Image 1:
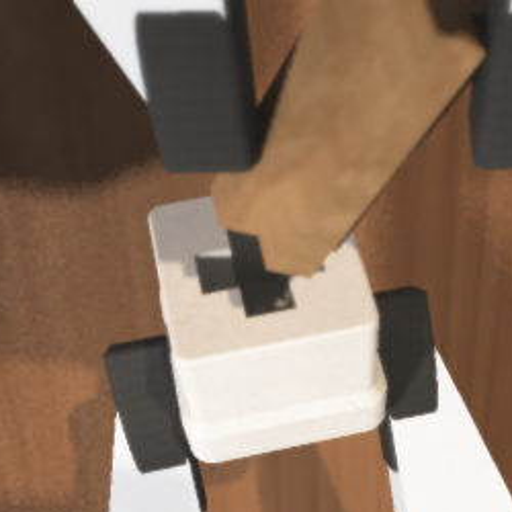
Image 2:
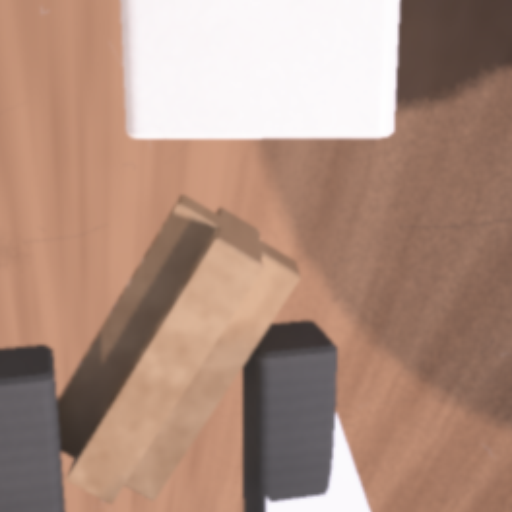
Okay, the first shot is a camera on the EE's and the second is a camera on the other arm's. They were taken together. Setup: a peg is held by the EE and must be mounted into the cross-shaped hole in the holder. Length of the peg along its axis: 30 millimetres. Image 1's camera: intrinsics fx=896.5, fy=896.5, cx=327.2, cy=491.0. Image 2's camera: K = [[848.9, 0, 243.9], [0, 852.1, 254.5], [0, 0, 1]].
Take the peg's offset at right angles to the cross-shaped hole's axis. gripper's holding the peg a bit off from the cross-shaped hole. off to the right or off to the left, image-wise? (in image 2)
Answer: to the left

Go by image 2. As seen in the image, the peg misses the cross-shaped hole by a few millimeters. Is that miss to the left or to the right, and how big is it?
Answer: To the left, 1.8 mm

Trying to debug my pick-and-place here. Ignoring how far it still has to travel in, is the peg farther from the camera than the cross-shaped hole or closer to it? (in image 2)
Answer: Closer

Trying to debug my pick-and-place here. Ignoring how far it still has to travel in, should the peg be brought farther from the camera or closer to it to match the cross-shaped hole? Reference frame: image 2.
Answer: Farther

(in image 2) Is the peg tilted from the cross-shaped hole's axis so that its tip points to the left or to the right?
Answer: Right

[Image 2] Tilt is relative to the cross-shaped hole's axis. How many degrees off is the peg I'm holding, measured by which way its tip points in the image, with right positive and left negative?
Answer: 32°

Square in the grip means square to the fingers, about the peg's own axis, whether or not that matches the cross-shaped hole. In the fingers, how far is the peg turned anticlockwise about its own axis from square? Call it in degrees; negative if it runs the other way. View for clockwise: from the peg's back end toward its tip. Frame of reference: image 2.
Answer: 15

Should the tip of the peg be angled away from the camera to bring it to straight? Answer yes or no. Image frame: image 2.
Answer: no

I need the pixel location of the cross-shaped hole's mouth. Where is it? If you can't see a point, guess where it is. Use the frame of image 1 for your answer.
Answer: [259, 263]

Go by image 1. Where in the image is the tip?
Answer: [274, 222]

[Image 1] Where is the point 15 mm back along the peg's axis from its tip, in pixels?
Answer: [344, 119]

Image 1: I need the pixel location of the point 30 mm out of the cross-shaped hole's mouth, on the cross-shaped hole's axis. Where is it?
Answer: [230, 50]

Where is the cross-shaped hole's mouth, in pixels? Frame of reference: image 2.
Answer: [257, 120]

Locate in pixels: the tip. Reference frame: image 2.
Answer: [240, 233]

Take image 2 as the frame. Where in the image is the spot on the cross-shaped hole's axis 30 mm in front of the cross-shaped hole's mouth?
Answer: [257, 383]

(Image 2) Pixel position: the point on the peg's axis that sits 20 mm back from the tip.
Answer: [144, 386]

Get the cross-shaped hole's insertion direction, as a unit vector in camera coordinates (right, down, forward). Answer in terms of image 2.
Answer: [-0.01, -0.96, -0.29]

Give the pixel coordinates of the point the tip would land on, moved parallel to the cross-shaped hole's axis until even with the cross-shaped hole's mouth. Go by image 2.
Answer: [239, 125]

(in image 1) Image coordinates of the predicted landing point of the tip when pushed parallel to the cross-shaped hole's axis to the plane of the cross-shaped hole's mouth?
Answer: [281, 286]
